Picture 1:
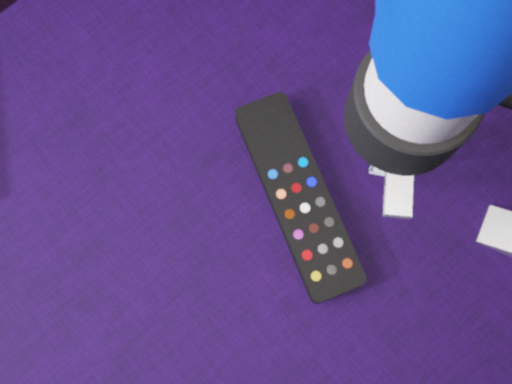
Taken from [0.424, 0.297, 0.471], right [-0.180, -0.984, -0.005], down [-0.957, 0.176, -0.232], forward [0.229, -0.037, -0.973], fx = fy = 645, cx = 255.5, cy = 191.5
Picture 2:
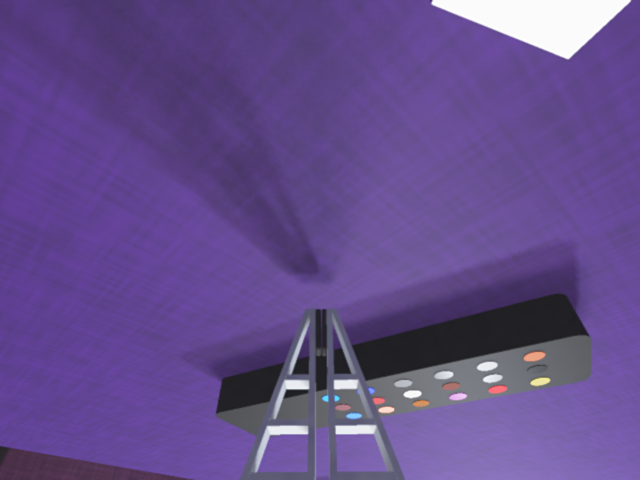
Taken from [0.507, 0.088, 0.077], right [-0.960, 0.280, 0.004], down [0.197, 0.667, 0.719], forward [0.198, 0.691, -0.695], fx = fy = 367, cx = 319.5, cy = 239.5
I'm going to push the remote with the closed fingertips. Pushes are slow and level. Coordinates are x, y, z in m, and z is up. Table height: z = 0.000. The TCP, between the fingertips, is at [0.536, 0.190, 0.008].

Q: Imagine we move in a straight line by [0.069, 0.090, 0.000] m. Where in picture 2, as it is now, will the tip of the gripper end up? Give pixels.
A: [245, 419]

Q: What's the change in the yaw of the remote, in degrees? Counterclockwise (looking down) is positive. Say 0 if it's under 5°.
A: 19
